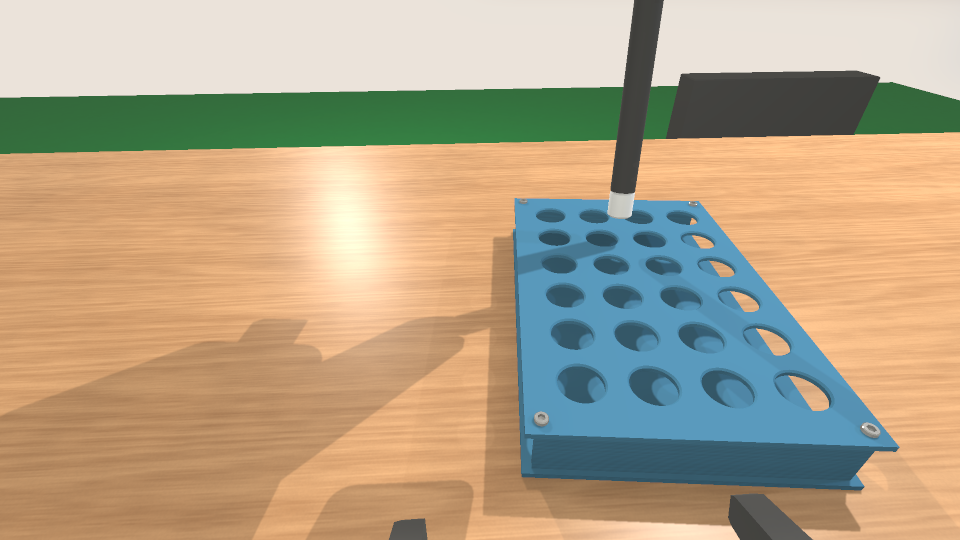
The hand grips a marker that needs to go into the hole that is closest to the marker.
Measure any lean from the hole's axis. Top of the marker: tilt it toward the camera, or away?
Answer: Toward
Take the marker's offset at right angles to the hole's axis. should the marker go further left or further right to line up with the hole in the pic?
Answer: further left
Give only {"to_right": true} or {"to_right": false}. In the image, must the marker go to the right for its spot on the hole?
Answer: {"to_right": false}
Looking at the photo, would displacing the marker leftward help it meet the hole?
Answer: Yes
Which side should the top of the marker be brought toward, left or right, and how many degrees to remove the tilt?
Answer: Right, 2.8°
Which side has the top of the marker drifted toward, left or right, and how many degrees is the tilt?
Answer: Left, 2.8°
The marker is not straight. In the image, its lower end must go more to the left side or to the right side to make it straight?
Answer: left
